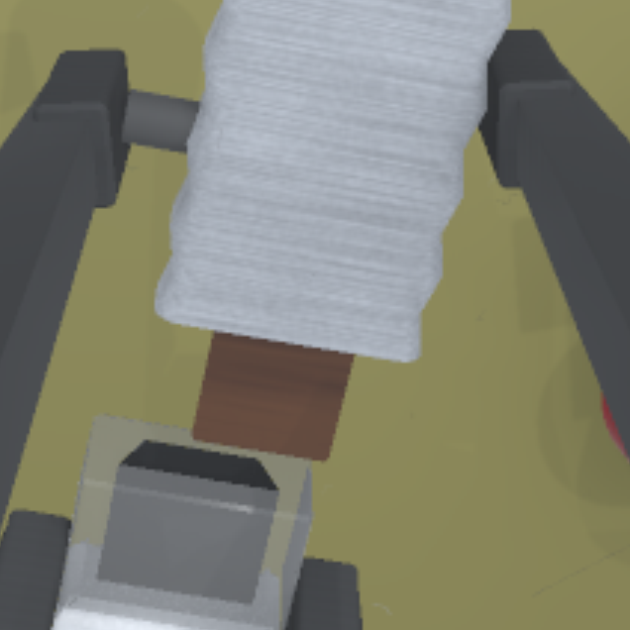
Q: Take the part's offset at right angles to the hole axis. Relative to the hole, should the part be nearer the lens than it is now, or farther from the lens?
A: Farther
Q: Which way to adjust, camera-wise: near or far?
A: Far.
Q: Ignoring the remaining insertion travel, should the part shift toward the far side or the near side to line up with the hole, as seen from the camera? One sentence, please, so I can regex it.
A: It should shift toward the far side.
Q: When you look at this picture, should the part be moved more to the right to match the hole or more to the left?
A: left
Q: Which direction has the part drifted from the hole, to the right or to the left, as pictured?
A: It has drifted to the right.
